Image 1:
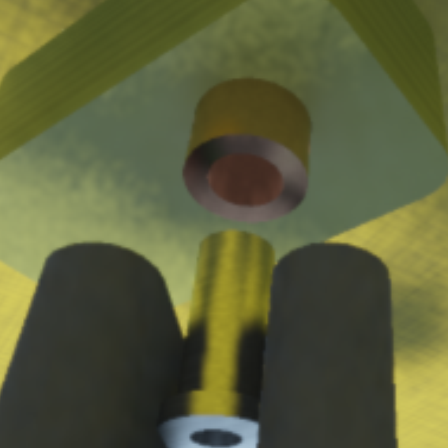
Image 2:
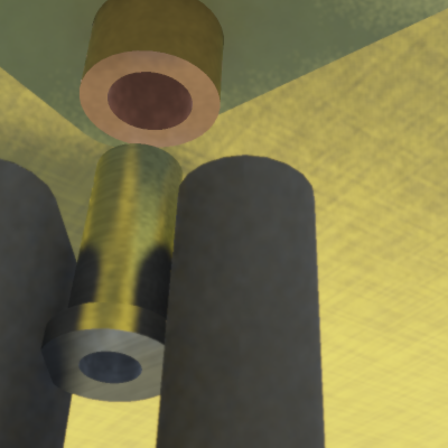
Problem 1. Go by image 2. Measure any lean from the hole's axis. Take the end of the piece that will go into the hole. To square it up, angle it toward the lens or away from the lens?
Toward the lens

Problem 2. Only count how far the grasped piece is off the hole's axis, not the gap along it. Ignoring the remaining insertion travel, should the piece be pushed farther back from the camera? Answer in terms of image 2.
Yes.

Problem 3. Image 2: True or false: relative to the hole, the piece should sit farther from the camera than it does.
True

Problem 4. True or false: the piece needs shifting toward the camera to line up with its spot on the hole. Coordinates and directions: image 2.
False
